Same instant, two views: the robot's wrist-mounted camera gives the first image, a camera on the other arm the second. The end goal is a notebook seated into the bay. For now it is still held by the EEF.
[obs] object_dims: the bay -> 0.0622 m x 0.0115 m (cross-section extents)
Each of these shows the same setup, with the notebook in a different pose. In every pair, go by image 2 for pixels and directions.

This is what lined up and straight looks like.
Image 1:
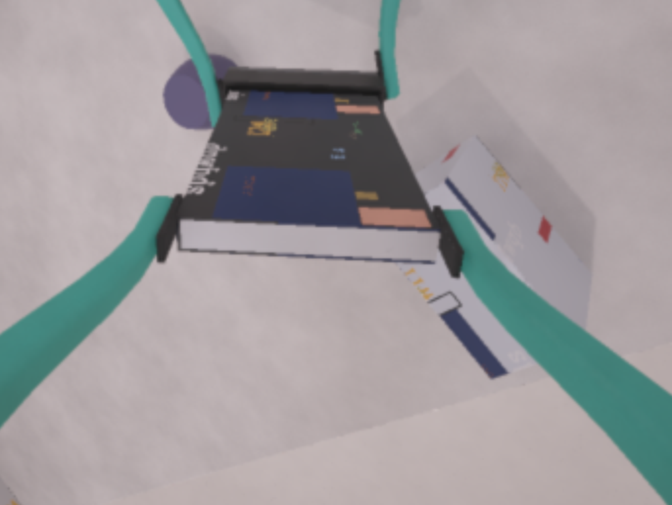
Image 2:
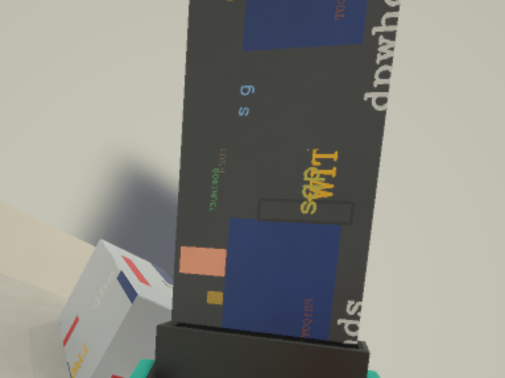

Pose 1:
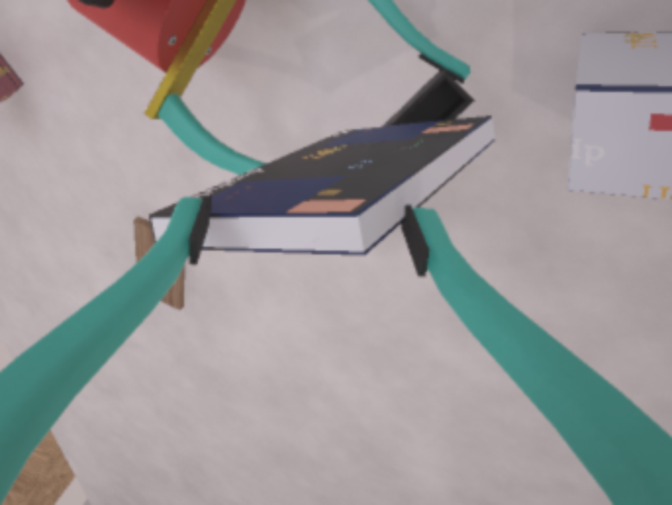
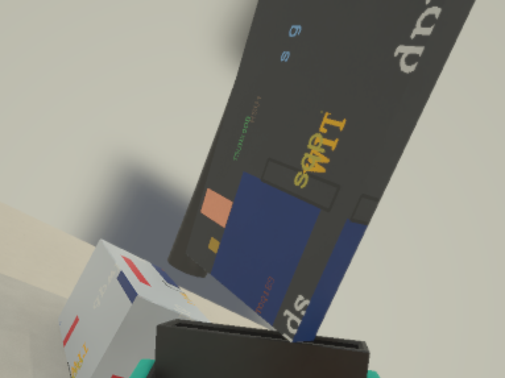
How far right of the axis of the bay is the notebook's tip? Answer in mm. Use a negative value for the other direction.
-7.7
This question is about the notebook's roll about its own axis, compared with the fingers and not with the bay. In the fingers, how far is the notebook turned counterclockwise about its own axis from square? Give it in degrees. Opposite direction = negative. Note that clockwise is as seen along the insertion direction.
14.6
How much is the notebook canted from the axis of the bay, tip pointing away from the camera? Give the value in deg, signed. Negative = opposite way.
15.5
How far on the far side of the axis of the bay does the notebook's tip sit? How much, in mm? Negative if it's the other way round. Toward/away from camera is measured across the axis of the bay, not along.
1.2
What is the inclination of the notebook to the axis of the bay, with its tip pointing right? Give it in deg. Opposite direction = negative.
-14.9
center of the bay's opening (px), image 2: [260, 332]
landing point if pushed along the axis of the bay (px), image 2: [237, 330]
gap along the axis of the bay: 13.0 mm

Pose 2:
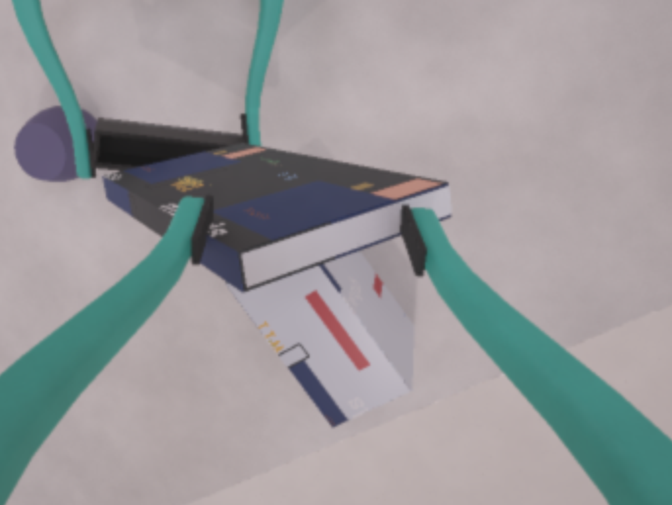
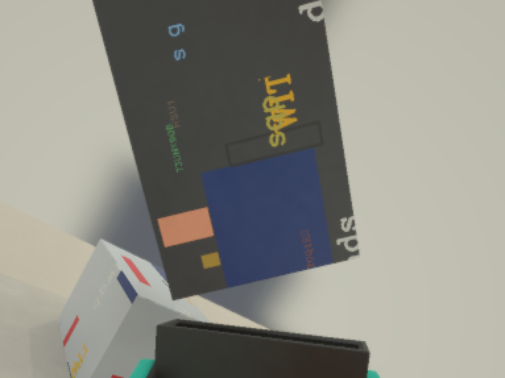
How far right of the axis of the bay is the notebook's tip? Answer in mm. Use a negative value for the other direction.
-0.6
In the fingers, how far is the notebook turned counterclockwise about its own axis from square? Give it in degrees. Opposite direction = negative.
11.8
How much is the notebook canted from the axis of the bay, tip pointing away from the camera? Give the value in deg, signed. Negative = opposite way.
7.0
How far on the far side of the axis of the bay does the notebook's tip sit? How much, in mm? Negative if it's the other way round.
0.3
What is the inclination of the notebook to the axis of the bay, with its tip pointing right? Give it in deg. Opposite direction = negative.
16.7
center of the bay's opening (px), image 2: [260, 332]
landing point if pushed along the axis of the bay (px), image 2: [258, 332]
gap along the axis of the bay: 18.3 mm

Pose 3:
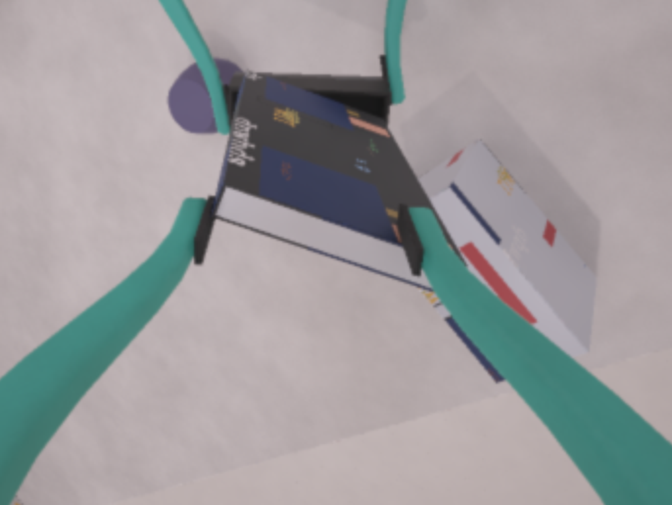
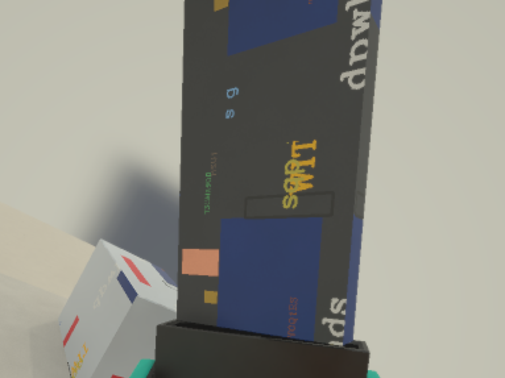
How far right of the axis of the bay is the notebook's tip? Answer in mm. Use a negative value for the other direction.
-1.7
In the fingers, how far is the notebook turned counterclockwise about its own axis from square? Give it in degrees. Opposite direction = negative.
-18.9
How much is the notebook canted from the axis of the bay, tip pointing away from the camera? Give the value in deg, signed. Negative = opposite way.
-0.3
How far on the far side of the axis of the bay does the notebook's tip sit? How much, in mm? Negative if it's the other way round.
-2.1
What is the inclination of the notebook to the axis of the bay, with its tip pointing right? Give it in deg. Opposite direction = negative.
2.0
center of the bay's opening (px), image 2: [260, 332]
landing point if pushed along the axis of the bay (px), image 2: [255, 333]
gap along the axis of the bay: 1.2 mm
